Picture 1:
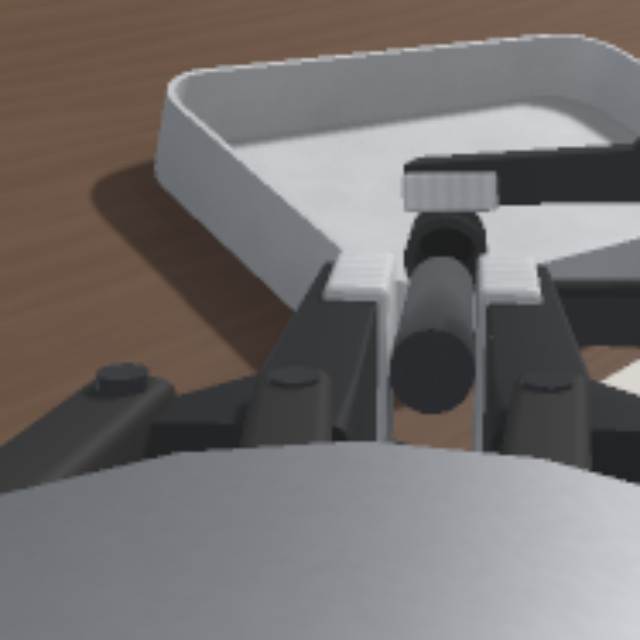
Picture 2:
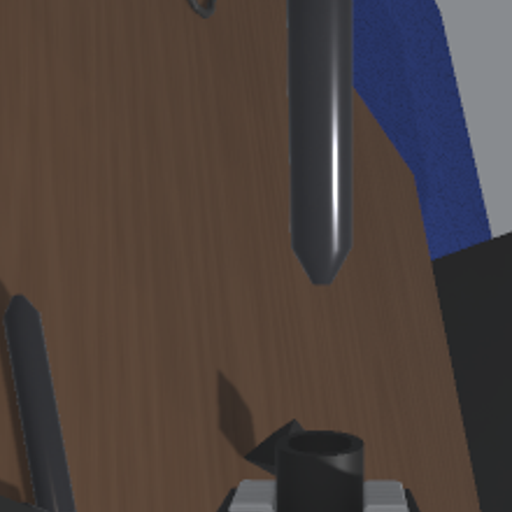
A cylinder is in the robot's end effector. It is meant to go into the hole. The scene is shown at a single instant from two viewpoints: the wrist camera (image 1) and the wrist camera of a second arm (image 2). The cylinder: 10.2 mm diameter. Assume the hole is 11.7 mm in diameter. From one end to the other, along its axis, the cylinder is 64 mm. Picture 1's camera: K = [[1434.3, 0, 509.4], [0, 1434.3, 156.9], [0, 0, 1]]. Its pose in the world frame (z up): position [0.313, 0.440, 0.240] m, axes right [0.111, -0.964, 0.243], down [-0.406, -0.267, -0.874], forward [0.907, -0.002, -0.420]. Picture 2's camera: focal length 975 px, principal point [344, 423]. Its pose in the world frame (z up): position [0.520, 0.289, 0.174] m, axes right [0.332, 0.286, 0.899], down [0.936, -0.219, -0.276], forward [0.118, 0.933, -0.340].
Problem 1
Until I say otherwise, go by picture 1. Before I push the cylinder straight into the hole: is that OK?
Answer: Yes. It's lined up and straight, so push it straight in.
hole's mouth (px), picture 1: [445, 259]
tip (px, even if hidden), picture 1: [441, 281]
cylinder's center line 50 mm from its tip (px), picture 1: [434, 346]
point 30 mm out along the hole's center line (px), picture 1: [443, 285]
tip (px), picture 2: [321, 284]
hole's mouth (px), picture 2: [319, 443]
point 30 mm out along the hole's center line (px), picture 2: [320, 270]
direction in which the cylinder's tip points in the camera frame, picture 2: [0.00, 0.96, 0.28]
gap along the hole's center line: 27.7 mm
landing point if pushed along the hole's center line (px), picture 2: [321, 442]
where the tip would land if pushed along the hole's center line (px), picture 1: [444, 258]
